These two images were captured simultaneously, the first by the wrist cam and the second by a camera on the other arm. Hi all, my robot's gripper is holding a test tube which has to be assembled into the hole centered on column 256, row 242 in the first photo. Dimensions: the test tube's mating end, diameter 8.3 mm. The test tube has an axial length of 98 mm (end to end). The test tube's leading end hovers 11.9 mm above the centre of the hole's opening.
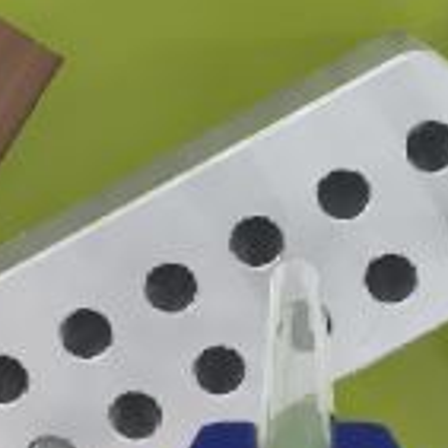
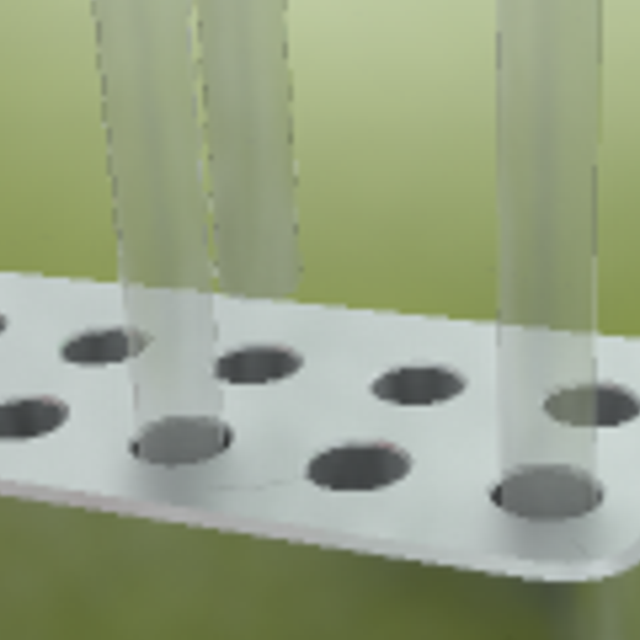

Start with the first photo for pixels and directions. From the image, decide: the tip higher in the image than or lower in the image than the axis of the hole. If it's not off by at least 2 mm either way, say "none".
lower

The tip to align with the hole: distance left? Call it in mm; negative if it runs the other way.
7

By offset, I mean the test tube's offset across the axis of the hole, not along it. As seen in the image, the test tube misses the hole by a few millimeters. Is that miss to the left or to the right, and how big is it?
To the right, 7 mm

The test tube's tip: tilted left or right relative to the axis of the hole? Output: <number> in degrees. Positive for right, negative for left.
0
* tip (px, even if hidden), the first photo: [294, 280]
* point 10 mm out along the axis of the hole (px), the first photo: [254, 256]
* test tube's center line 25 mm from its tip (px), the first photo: [294, 326]
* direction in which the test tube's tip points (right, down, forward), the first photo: [0.00, -0.15, 0.99]
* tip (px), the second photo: [260, 286]
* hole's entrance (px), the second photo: [254, 363]
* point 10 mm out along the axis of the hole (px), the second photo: [248, 276]
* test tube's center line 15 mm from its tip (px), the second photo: [250, 142]
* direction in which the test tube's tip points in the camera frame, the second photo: [0.05, 0.92, 0.39]
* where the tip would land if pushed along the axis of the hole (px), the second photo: [267, 394]
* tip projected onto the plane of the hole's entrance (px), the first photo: [294, 262]

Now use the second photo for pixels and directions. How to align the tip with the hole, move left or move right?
left
